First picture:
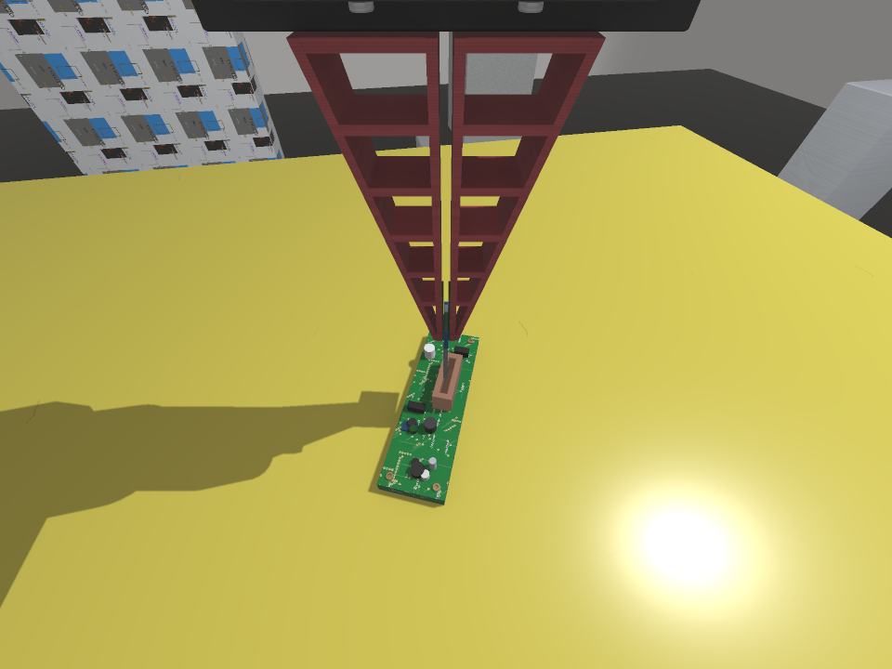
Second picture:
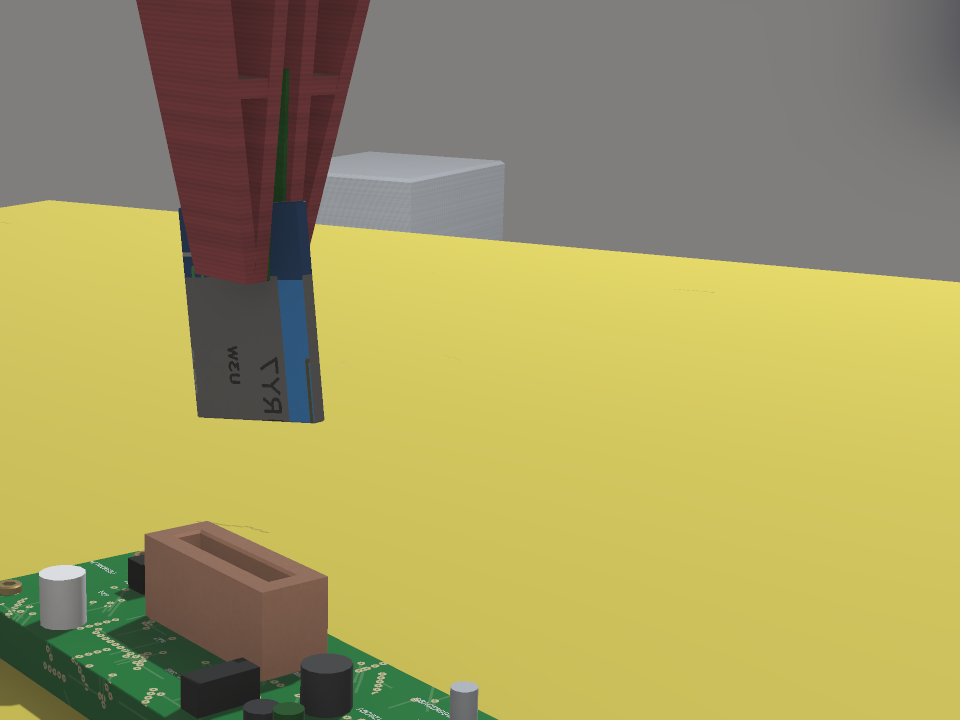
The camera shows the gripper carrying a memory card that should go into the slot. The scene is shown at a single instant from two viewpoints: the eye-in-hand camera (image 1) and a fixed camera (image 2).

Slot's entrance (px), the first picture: (448, 374)
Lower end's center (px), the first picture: (445, 361)
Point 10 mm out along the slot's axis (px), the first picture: (448, 365)
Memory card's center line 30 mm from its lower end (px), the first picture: (446, 319)
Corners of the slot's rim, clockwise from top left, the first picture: (449, 357), (455, 358), (446, 393), (439, 392)
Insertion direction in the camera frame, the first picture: [0.00, 0.65, 0.76]
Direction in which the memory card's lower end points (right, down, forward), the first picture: [-0.02, 0.75, 0.66]
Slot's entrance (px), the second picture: (233, 554)
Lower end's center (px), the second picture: (259, 419)
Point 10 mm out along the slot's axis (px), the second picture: (233, 492)
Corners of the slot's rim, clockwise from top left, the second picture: (176, 535), (200, 530), (293, 574), (269, 580)
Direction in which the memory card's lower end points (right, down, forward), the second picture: [0.07, 0.99, 0.12]
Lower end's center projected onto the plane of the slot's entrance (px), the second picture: (259, 567)
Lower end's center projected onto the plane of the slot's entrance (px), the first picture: (445, 384)

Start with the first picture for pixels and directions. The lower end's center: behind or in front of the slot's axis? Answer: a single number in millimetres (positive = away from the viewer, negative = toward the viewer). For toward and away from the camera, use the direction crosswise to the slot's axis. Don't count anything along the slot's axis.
-7.3

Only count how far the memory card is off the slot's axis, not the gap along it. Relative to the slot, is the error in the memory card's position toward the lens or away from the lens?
Toward the lens

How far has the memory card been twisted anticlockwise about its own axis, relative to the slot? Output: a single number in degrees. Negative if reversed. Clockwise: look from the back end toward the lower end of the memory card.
13

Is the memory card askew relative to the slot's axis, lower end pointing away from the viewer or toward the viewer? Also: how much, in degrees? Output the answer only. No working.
Toward, 8 degrees

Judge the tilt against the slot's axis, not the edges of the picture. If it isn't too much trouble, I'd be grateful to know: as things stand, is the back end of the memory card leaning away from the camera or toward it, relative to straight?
Away
